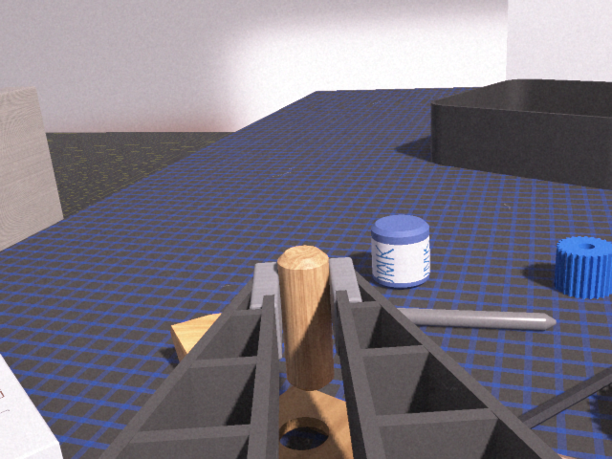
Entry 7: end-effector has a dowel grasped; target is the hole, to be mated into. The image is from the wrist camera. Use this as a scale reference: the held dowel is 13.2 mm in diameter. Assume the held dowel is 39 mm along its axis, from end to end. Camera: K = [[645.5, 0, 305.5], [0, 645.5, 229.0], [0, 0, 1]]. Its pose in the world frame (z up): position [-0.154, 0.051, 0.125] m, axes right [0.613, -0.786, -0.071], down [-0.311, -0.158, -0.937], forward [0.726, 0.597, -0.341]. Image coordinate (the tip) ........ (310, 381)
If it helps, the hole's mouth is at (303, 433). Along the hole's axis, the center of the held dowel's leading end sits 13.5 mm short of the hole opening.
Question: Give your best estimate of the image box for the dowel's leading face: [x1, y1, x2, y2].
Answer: [294, 372, 327, 391]

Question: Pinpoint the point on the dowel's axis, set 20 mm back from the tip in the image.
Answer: (306, 317)

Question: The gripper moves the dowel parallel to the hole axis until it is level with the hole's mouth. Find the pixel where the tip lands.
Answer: (314, 422)

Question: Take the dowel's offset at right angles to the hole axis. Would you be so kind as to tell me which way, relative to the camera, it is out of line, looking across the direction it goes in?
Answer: Away from the camera

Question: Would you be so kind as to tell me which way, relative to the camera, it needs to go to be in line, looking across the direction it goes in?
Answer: Toward the camera

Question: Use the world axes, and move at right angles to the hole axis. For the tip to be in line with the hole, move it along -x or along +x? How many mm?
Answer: 5.4 mm -x

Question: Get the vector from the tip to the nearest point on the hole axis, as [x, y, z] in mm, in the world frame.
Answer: [-5.4, -0.4, 0.0]

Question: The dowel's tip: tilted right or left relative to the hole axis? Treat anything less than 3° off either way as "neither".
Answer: neither

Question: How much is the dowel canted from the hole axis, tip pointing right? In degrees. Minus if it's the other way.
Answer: -1

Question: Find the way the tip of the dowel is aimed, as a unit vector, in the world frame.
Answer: [0.00, 0.02, -1.00]
